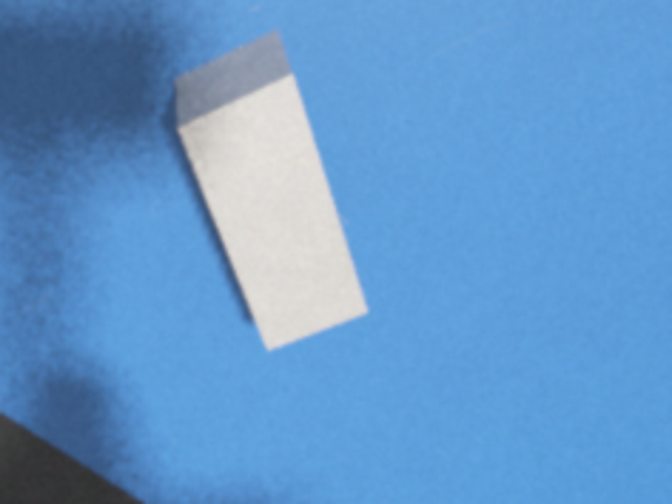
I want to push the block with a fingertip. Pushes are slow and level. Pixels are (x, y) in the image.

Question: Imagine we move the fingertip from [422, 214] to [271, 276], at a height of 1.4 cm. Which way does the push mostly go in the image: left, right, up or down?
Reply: left

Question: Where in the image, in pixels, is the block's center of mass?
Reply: [272, 196]

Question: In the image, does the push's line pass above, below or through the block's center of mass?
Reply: Below it

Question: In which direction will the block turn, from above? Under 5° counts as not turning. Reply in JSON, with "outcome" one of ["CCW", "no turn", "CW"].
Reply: {"outcome": "CW"}
